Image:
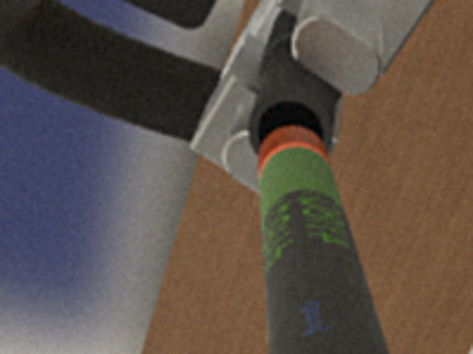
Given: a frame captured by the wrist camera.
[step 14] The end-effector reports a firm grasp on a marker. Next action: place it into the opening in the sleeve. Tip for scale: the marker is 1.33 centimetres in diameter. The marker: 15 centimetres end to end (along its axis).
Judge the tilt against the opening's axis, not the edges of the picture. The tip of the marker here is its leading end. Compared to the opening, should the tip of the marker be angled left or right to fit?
Right.

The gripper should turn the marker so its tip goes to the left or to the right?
So the tip goes to the right.

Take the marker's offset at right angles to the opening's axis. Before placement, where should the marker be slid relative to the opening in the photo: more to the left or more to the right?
It should be slid more to the left.

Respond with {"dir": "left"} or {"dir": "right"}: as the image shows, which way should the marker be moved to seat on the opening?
{"dir": "left"}

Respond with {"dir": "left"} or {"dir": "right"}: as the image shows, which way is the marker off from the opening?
{"dir": "right"}

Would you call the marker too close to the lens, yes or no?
Yes

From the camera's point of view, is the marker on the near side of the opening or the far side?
The near side.

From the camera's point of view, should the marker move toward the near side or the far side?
Toward the far side.

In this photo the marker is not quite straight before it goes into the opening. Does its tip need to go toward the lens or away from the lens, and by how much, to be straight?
Toward the lens, 10°

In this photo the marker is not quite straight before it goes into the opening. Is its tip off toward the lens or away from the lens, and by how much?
Away from the lens, 10°

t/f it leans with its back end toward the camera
true
